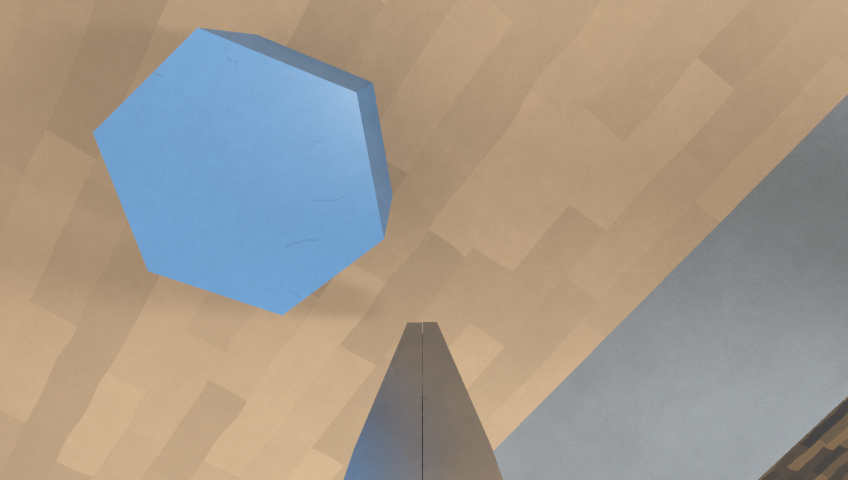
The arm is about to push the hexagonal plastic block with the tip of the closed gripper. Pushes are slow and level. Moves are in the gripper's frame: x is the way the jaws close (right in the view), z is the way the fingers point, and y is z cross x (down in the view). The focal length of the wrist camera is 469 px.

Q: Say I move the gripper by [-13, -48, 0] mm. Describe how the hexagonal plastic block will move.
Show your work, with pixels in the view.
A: The push goes from [422, 334] to [364, 169].
In the view, it goes mostly up.
The center of mass is at [269, 169]. Projected to the push's height, it's at [274, 165].
The push's line passes right of the center of mass.
Pushing up, right of the center of mass, turns it counterclockwise.
Answer: It slides, and turns counterclockwise by about 25° (seen from above).

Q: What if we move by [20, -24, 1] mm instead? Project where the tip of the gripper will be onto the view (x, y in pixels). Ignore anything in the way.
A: [494, 251]

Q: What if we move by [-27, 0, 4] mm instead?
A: [328, 328]

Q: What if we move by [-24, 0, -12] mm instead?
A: [331, 363]

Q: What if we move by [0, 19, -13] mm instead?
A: [424, 421]

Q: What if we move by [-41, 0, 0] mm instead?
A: [279, 338]
